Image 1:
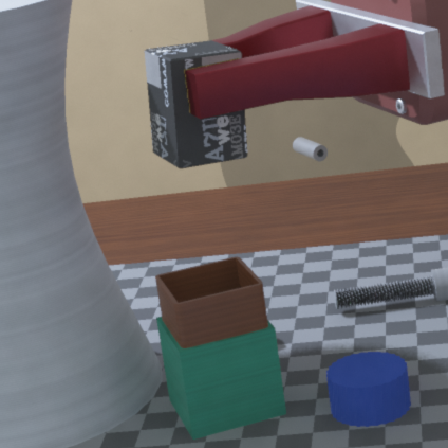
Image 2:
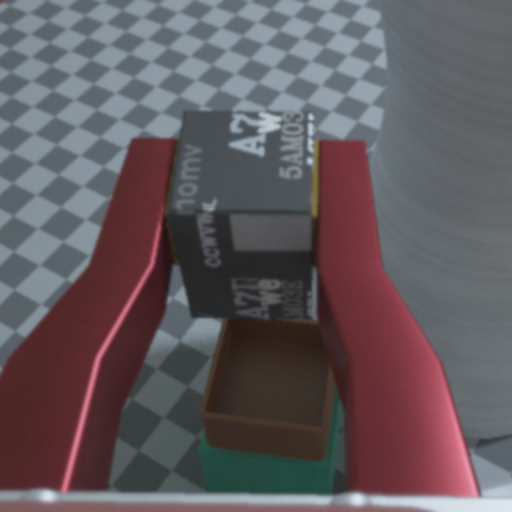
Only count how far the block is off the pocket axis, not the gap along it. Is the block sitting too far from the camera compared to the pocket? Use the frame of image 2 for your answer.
No

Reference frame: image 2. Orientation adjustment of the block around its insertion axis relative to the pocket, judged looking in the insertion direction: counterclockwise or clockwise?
clockwise

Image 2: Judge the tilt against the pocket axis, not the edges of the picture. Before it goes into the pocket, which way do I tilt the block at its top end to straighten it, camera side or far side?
Far side

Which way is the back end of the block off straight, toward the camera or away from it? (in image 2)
Toward the camera, by 4.0°.

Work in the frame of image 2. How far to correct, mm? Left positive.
-2.1 mm
